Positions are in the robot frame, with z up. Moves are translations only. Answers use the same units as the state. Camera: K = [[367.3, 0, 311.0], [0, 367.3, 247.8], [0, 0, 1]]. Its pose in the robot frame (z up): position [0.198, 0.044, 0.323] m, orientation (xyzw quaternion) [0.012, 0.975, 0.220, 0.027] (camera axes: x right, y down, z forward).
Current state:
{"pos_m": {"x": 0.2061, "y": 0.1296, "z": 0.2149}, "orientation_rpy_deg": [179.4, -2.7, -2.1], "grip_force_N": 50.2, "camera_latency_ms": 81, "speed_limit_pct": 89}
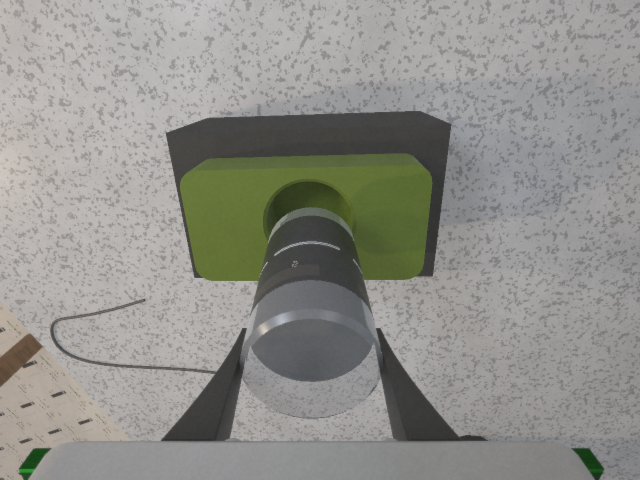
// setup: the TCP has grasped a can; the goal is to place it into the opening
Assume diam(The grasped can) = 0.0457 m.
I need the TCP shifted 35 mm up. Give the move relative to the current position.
{"x": 0.0000, "y": 0.0000, "z": 0.0350}
